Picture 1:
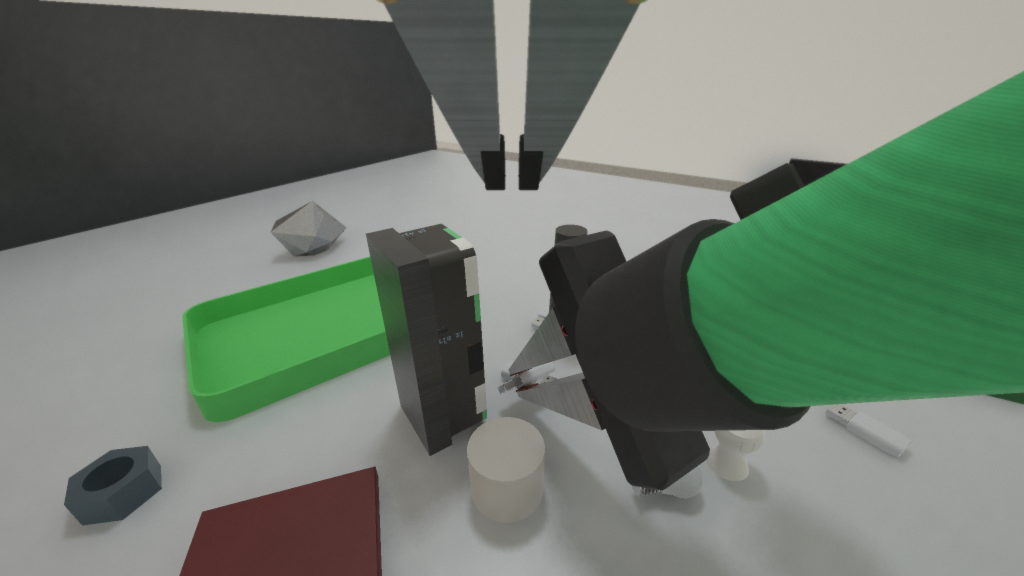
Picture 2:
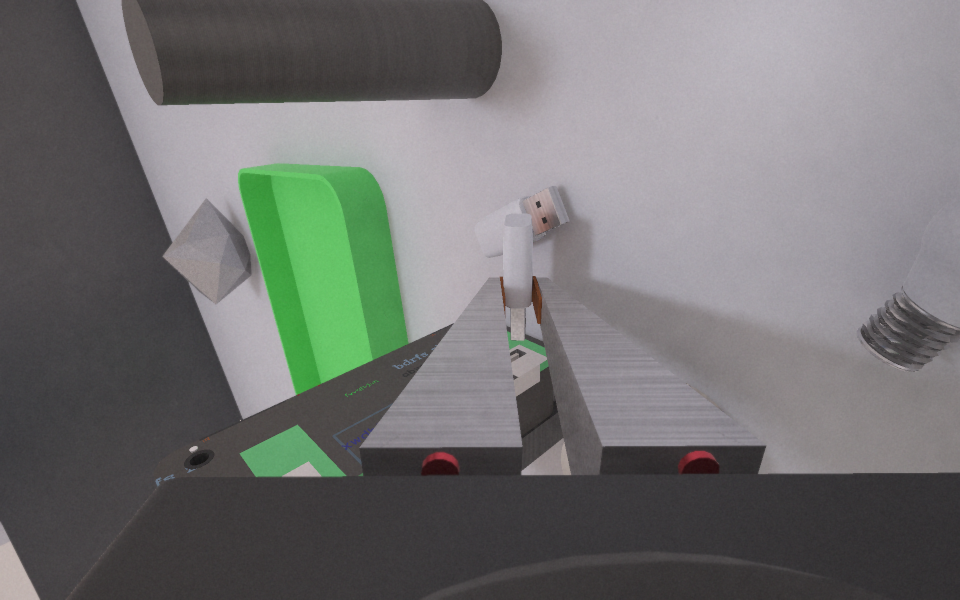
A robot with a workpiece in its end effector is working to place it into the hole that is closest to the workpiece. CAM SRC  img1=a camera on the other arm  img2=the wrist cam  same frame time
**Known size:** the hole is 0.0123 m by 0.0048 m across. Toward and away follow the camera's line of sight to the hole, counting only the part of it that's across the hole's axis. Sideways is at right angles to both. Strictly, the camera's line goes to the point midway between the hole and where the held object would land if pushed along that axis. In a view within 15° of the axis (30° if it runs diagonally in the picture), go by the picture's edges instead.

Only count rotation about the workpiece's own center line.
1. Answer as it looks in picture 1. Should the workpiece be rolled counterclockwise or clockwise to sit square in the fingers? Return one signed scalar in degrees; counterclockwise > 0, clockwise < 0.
-6.8
